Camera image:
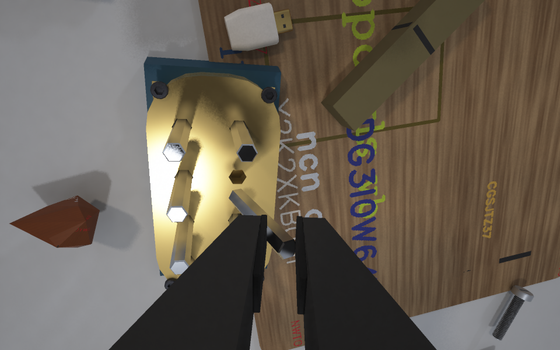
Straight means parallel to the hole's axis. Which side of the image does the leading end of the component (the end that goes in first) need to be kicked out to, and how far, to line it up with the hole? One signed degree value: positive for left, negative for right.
-17°
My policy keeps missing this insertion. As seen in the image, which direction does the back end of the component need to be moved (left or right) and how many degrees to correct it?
Left, 17 degrees
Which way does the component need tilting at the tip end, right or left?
Right
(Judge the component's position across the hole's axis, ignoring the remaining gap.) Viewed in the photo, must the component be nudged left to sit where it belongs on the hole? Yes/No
No
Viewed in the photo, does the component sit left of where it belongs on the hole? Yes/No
Yes
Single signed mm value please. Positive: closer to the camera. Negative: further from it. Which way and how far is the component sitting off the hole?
-1.2
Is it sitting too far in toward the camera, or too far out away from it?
Too far out away from it
